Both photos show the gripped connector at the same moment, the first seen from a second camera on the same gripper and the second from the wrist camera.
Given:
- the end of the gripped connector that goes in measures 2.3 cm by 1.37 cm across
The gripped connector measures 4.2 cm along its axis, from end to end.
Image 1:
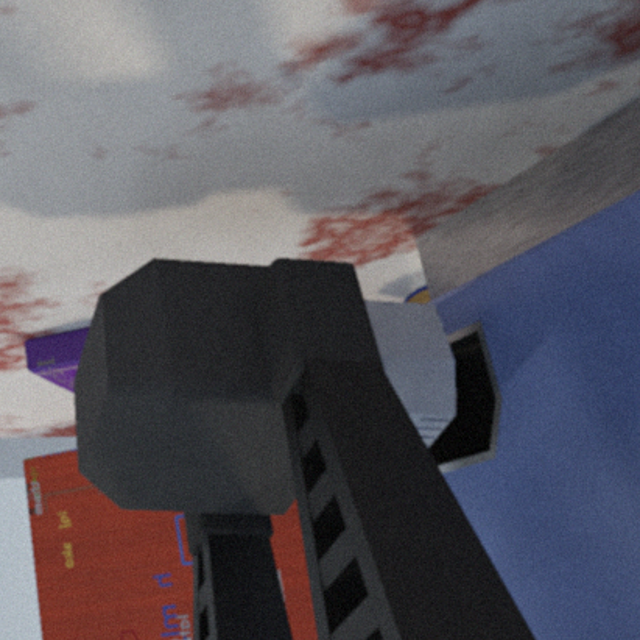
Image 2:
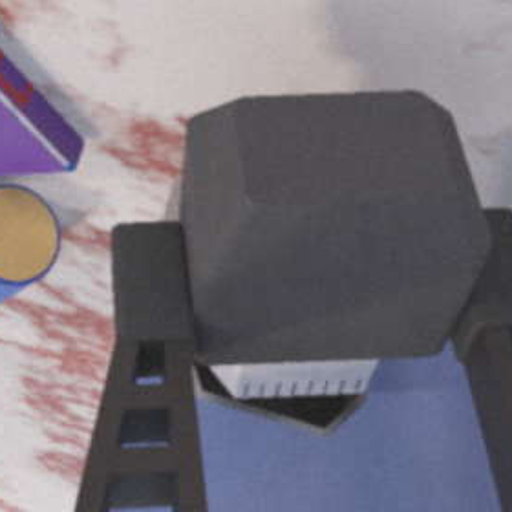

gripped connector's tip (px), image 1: (413, 401)
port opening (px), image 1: (435, 408)
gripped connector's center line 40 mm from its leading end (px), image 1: (107, 386)
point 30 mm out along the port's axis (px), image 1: (226, 423)
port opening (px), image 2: (274, 358)
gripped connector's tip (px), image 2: (291, 345)
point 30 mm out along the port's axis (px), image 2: (328, 272)
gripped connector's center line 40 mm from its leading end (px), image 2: (337, 158)
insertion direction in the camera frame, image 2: [-0.06, 0.53, 0.85]
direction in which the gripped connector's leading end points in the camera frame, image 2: [0.01, 0.66, 0.75]
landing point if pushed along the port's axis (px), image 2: (284, 355)
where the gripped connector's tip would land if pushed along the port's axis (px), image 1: (440, 399)
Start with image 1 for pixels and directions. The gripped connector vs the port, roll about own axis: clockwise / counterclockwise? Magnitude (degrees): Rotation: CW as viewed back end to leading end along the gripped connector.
counterclockwise, 19 deg
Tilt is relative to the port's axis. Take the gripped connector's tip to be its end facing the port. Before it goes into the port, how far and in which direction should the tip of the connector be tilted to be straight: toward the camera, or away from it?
8° away from the camera
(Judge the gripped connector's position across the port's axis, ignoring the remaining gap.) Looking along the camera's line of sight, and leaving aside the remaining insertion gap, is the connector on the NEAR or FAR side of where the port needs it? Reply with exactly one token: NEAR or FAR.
NEAR
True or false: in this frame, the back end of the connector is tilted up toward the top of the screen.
True
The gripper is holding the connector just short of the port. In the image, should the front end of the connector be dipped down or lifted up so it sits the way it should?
up
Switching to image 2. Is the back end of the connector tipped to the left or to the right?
left
